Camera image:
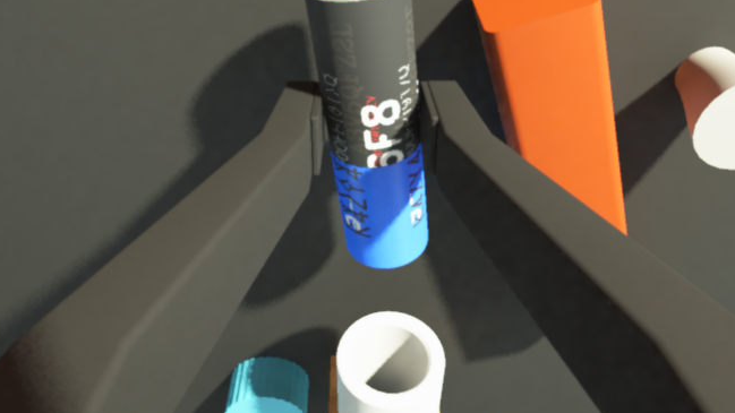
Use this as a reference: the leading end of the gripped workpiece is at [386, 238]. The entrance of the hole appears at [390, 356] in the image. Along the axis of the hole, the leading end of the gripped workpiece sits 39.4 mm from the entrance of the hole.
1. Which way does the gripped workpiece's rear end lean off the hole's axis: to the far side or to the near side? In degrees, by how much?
1 degree to the far side
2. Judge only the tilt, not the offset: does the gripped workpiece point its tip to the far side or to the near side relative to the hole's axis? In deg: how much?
1 degree to the near side
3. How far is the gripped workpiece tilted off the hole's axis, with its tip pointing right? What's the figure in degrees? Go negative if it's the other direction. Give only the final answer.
7
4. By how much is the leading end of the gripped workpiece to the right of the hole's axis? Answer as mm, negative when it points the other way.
-2
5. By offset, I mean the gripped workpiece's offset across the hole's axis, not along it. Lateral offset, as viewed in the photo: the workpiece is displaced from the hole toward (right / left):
Left
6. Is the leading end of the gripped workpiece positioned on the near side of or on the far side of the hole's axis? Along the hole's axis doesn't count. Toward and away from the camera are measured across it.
far side
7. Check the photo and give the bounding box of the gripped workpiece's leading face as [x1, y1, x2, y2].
[347, 211, 427, 269]
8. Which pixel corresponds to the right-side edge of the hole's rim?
[428, 358]
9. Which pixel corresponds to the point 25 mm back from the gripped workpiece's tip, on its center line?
[377, 161]
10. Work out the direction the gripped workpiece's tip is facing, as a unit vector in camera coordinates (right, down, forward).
[0.11, 0.83, 0.54]
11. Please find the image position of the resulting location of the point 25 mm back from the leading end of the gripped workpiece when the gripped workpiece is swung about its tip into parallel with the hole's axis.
[390, 163]
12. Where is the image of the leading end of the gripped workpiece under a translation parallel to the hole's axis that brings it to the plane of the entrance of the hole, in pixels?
[383, 332]
